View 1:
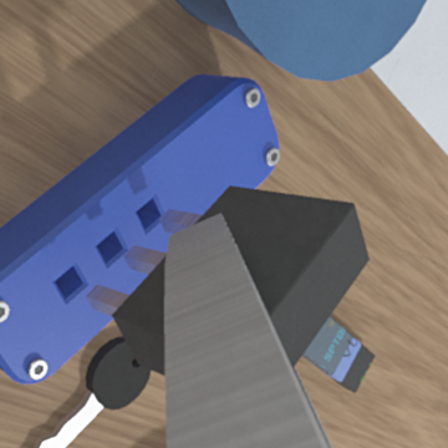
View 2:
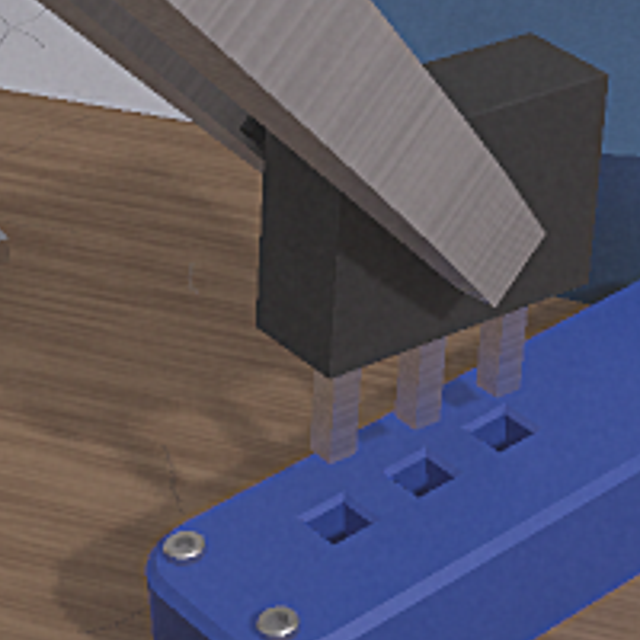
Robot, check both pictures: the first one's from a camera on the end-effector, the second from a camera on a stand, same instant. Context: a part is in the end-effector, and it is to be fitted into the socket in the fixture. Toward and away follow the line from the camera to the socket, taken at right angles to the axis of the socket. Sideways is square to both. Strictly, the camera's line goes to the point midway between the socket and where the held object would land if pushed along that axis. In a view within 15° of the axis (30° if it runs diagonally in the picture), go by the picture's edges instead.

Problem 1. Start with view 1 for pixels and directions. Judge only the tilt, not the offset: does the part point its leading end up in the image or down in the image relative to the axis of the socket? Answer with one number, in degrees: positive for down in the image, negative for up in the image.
6
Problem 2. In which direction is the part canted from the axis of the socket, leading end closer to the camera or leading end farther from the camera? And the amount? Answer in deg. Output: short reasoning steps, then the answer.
If it were straight, the part would be seen about 41° from end-on
It's seen about 46° from end-on
Its tail end leans 46 - 41 = 5° farther from the camera, so its leading end points closer to the camera
Final answer: 5° closer
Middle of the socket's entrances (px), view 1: (112, 248)
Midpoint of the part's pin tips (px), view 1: (132, 256)
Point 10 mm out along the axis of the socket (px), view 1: (140, 260)
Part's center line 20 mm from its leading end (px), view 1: (208, 277)
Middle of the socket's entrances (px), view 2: (422, 472)
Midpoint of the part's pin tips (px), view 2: (417, 418)
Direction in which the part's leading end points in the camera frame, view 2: [-0.08, 0.93, 0.36]
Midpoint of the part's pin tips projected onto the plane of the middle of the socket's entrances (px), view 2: (420, 471)
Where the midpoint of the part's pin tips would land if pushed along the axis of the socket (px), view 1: (111, 247)
